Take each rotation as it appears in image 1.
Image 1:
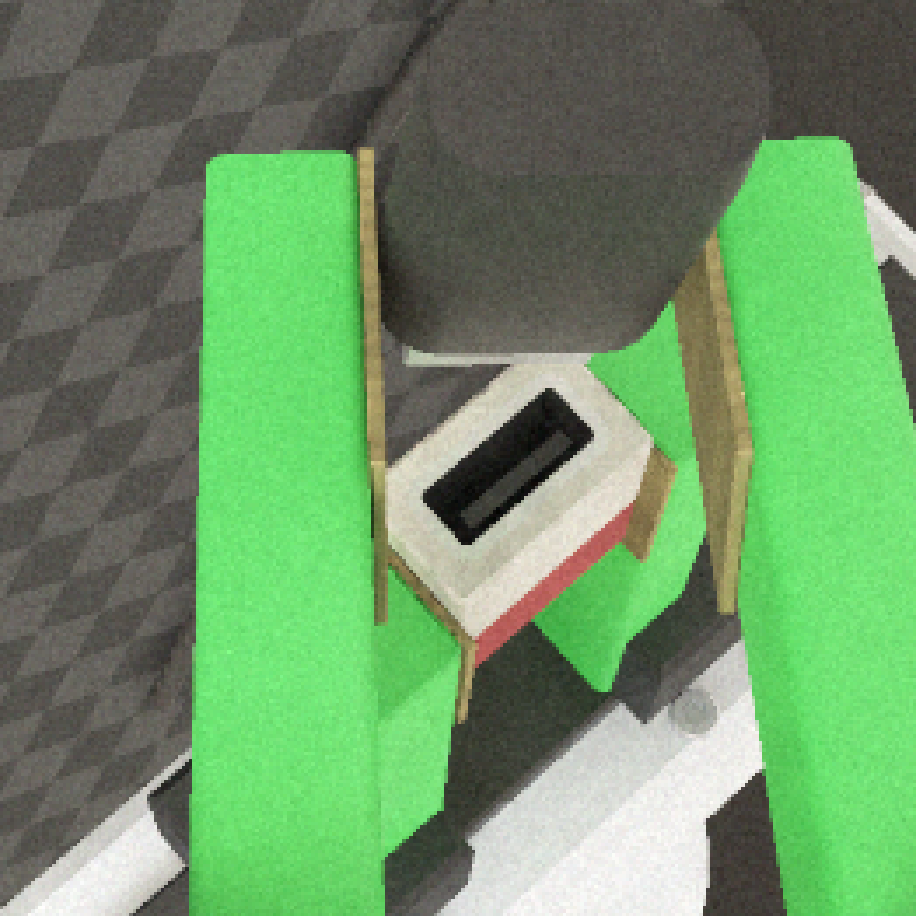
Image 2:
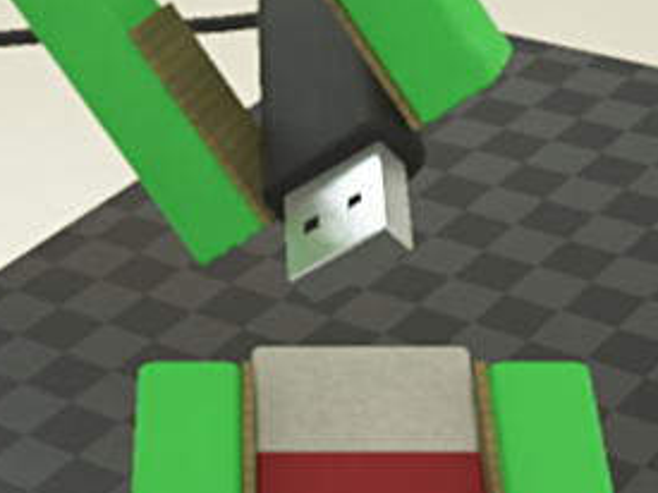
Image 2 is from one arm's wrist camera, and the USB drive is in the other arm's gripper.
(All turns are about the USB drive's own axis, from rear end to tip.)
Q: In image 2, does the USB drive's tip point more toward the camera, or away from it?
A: toward
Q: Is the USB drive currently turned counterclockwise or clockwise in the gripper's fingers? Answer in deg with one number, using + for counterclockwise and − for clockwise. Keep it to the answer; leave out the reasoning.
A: 0
